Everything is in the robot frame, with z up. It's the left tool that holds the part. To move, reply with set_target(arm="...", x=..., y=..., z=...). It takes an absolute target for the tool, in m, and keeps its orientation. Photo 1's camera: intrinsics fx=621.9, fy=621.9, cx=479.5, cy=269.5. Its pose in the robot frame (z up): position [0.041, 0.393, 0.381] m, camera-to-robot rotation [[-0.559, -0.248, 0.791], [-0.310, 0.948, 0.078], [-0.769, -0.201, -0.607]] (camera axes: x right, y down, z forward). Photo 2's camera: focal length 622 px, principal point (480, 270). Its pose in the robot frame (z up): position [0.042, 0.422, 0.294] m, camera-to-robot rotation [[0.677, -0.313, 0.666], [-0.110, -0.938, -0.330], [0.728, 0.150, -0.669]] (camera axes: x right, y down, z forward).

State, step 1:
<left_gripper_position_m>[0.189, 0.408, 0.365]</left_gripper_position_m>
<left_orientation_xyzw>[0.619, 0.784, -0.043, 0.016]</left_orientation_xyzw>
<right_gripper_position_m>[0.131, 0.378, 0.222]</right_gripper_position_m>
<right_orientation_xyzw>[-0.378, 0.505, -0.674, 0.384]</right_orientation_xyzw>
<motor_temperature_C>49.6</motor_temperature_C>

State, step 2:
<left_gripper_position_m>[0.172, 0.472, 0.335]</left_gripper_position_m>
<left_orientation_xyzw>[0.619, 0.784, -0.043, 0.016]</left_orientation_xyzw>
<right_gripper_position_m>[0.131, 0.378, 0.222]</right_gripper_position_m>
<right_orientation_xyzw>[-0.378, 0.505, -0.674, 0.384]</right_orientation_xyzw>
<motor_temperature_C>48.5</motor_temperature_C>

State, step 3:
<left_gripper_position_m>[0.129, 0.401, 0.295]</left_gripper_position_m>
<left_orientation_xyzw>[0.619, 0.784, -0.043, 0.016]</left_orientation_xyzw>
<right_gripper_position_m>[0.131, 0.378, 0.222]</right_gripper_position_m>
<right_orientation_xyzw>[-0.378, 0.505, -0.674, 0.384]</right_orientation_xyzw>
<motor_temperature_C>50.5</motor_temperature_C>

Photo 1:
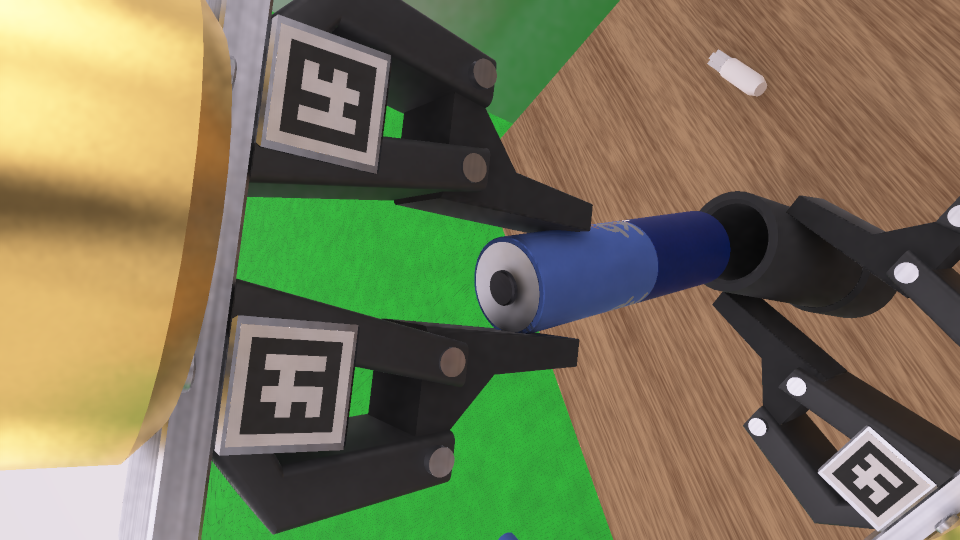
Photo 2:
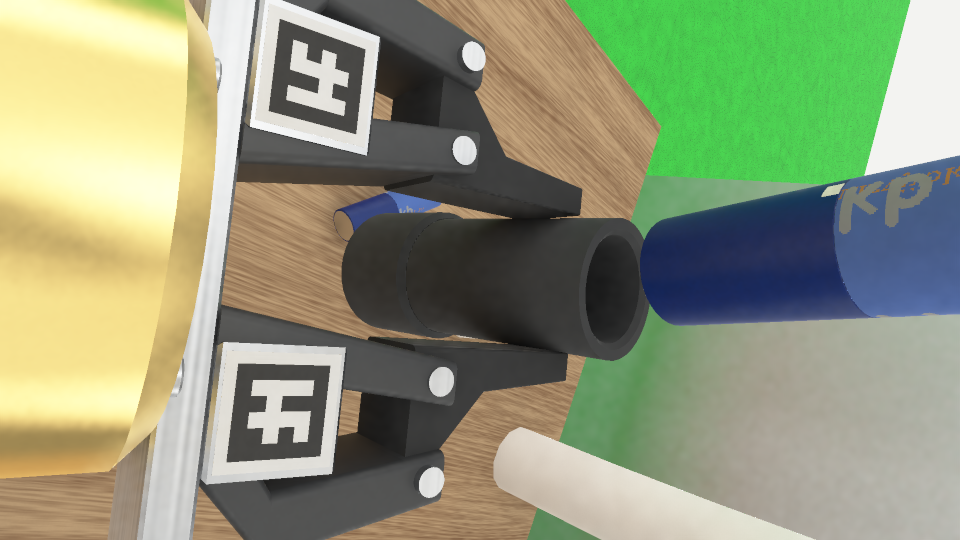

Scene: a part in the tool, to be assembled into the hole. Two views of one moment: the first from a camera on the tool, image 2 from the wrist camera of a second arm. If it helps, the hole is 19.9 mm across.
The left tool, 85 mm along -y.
set_target(arm="left", x=0.129, y=0.316, z=0.295)
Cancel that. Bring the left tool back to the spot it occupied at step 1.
set_target(arm="left", x=0.189, y=0.408, z=0.365)
